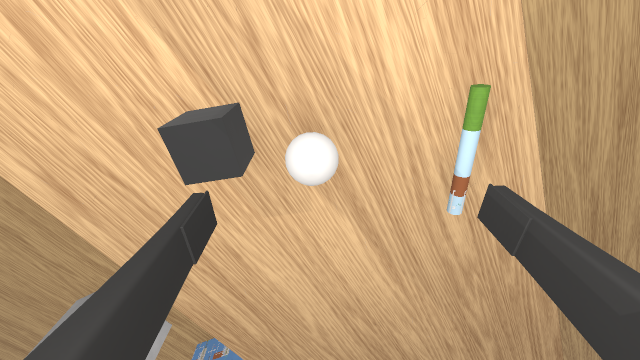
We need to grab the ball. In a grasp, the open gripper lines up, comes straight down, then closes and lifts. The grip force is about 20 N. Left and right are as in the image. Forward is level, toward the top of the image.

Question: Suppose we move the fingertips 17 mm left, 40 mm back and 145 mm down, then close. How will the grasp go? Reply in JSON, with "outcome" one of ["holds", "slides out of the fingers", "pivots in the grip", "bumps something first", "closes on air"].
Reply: {"outcome": "holds"}

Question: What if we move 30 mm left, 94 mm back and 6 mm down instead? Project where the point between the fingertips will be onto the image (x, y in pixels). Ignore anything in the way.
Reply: (283, 340)

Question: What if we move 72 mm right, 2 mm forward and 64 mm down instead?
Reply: (462, 136)

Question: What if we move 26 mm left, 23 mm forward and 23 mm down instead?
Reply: (275, 120)

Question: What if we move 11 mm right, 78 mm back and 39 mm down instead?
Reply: (351, 269)

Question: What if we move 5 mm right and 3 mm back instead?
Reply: (362, 210)

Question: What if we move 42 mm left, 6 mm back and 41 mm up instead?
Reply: (177, 338)

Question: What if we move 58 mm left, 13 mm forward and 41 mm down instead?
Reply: (214, 130)
